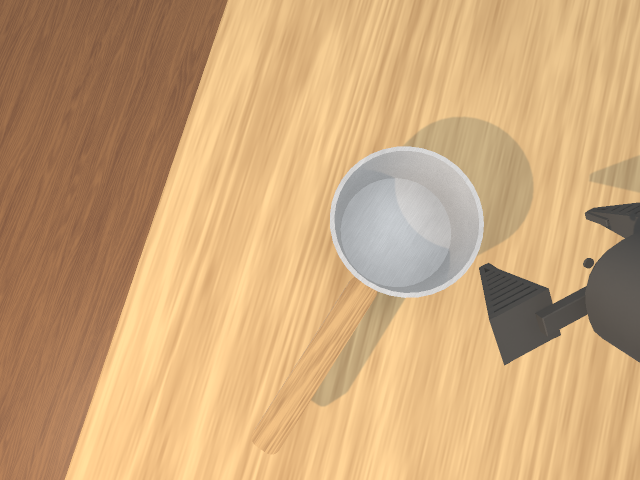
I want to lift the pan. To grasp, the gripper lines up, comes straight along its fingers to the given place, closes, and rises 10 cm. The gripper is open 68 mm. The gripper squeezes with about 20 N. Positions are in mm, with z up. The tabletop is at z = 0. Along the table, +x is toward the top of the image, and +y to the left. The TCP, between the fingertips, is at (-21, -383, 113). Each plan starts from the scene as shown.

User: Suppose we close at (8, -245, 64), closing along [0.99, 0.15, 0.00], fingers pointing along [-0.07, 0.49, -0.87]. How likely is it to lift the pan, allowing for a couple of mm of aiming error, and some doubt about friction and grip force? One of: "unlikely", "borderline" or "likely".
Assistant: unlikely

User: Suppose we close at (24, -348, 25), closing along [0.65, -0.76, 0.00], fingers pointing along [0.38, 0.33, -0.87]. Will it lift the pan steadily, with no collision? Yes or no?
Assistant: No
